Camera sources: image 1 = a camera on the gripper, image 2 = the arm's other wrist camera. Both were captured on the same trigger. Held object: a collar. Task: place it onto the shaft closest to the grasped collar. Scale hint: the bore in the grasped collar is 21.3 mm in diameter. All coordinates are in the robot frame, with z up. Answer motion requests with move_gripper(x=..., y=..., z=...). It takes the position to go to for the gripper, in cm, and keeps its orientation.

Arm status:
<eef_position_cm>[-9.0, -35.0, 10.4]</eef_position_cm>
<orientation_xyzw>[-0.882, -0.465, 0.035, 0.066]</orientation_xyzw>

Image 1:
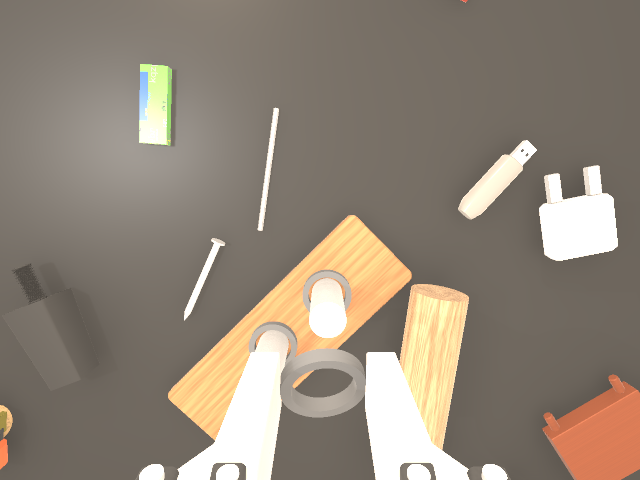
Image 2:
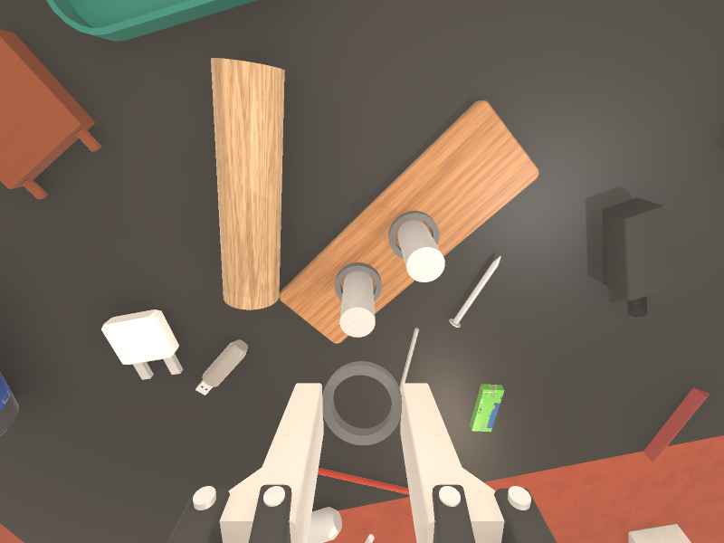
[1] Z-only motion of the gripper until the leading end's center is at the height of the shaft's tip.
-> move_gripper(x=-9.0, y=-35.0, z=5.3)
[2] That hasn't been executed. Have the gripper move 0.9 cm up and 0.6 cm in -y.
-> move_gripper(x=-9.0, y=-35.6, z=11.3)
